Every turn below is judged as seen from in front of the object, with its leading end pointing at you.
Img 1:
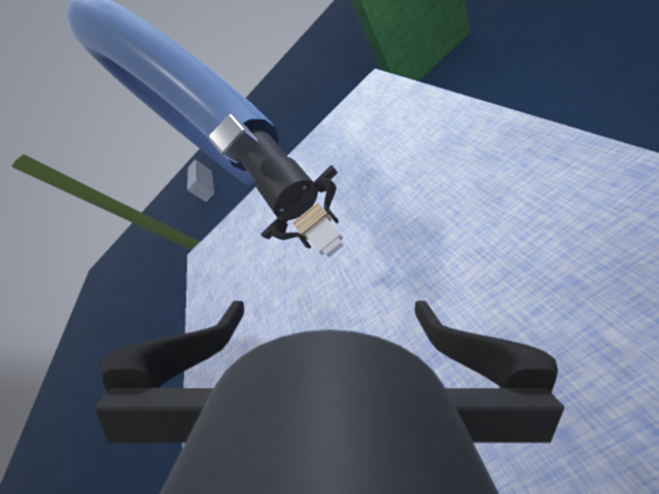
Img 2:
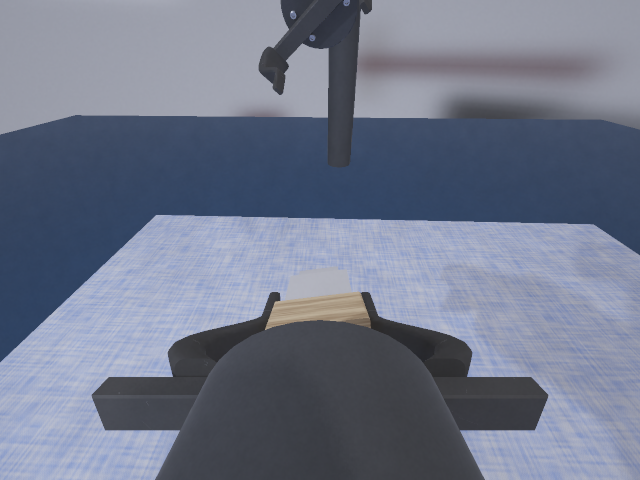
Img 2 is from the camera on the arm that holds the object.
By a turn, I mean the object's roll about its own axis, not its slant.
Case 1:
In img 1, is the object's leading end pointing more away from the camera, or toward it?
toward
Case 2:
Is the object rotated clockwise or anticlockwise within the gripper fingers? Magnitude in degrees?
clockwise, 7.8°
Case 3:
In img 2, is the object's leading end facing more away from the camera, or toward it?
away
